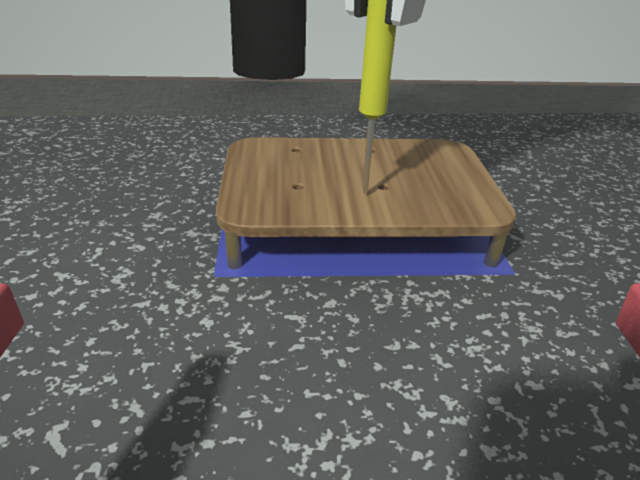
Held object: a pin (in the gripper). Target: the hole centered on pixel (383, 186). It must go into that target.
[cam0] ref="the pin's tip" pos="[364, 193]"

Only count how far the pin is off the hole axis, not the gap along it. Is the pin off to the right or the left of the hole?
It's off to the left.
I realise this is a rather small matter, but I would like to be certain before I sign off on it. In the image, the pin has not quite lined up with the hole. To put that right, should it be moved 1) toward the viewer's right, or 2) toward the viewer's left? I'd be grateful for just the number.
1
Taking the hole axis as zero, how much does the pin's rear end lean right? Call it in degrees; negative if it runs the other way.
0
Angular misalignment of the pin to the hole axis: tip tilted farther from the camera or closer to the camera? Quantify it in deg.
0°
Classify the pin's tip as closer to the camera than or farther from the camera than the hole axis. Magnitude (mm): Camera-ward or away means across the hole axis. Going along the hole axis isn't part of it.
8.8 mm closer
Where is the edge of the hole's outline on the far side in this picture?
[383, 184]
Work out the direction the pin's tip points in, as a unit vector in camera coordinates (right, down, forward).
[-0.04, 0.82, 0.57]
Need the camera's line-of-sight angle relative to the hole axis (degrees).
62
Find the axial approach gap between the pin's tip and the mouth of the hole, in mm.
1.4
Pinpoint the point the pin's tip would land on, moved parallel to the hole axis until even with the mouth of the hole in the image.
[364, 197]
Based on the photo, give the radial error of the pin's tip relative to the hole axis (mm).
10.7
